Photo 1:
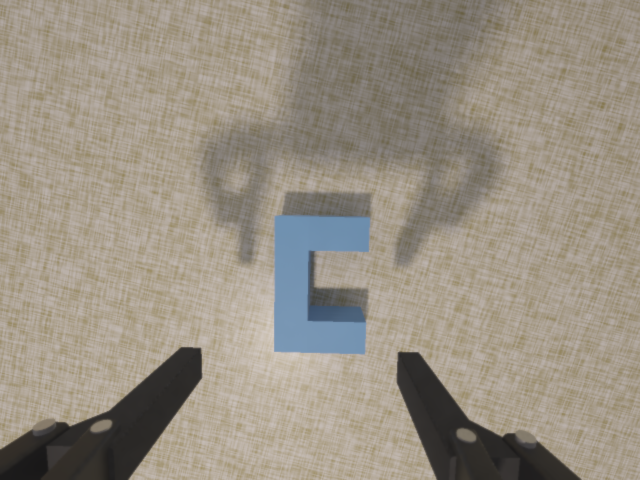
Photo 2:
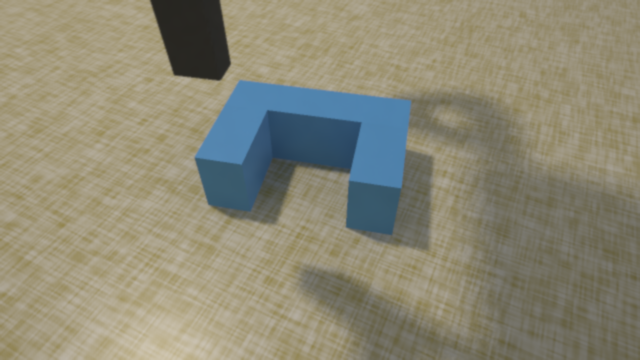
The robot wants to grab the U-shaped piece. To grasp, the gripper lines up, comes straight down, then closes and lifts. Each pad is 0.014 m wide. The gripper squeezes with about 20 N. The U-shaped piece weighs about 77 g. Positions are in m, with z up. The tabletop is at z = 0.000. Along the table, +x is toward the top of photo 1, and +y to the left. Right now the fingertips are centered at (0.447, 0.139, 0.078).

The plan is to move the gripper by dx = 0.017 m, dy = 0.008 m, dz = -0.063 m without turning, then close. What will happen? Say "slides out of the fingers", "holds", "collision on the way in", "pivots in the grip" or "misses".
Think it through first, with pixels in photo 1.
Open fingertips: (228, 287) and (362, 290)
Their height above the table: 0.015 m
Way in: clear.
The fingers overlap it by 0.014 m from their tips.
Width at the pads: 0.018 m
Once gripped, the pads press on it head-on.
Weight: about 77 g
Center of mass: (313, 280), 0.013 m horizontally from the middle of where it's gripped
The pads can hold that.
Answer: holds

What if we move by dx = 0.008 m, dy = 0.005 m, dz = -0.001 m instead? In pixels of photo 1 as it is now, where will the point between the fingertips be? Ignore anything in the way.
(287, 345)

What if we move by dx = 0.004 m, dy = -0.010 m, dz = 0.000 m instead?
(322, 357)

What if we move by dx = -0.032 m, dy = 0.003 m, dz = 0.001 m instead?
(292, 435)
